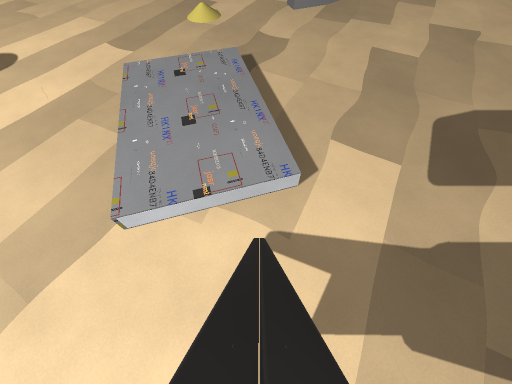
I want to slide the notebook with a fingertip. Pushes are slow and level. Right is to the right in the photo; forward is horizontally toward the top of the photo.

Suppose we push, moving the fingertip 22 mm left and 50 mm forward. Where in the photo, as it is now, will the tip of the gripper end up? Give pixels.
(220, 161)

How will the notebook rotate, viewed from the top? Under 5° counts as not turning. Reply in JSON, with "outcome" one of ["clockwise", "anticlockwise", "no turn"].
{"outcome": "no turn"}

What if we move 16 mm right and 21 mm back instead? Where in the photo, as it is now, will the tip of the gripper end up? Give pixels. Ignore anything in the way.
(298, 290)
